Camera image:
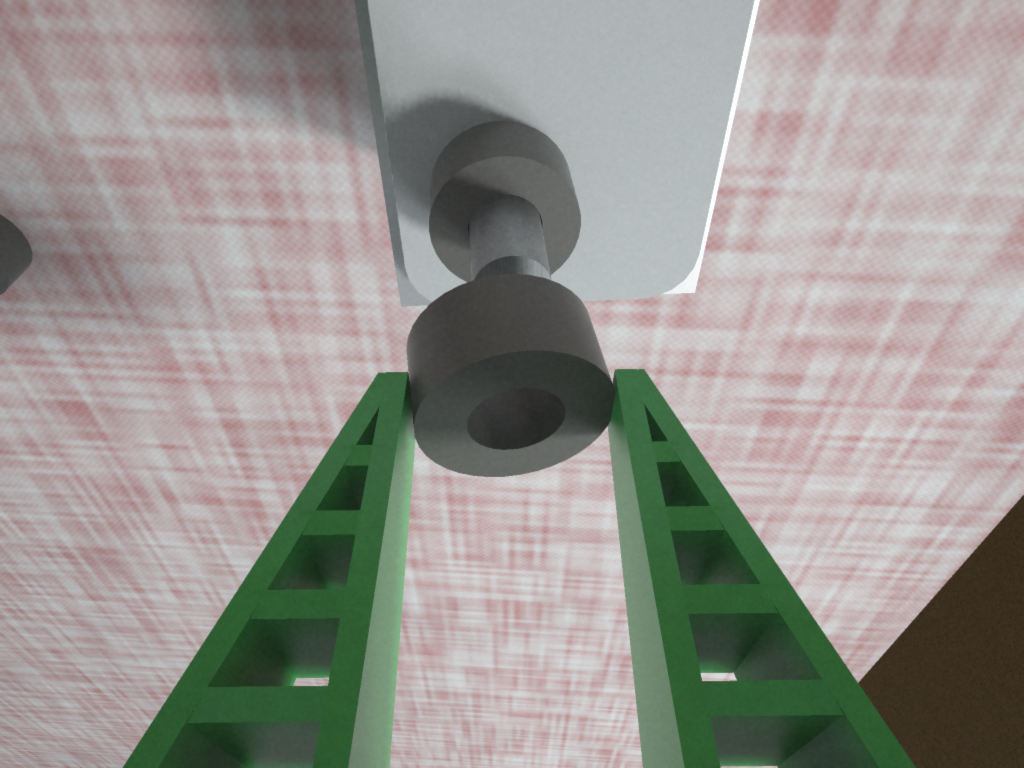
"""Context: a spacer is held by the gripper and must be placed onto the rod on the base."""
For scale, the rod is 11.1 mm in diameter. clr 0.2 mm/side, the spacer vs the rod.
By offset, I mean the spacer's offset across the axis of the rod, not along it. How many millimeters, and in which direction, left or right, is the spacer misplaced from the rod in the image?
2 mm, left

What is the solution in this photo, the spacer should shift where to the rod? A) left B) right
B

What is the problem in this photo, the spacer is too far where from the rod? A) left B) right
A

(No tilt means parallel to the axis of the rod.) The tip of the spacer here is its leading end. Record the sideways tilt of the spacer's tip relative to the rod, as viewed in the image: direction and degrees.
Left, 5°

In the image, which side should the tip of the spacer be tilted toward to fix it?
Right

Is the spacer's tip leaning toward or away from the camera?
It's leaning toward the camera.
